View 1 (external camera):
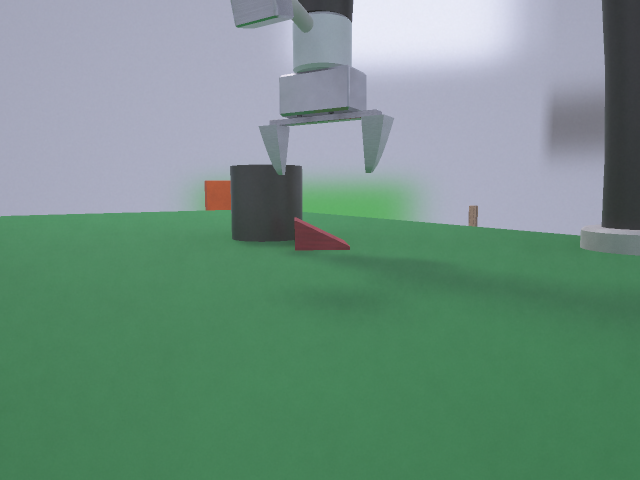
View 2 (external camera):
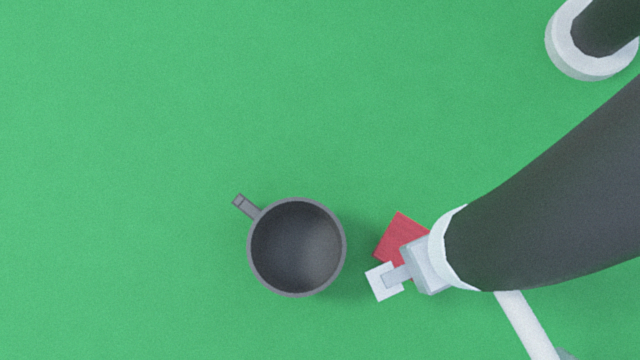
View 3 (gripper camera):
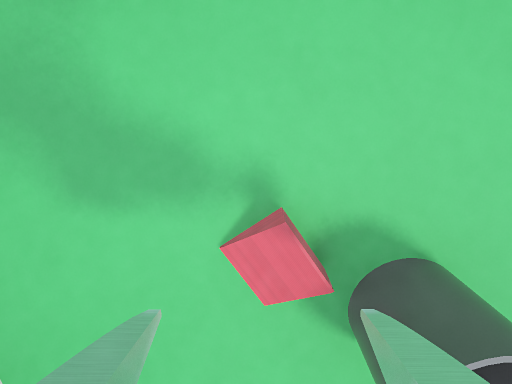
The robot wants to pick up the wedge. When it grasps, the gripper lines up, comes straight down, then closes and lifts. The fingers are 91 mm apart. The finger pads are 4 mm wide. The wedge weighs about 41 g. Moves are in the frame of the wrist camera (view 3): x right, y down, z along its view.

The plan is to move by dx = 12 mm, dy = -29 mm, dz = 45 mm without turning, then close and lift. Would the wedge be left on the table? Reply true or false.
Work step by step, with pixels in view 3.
Open fingertips: (205, 234) and (352, 233)
Their height above the table: 20 mm
Way in: clear.
The fingers overlap it by 8 mm from their tips.
They meet a corner or a slope.
That's too steep for friction to hold.
Answer: true
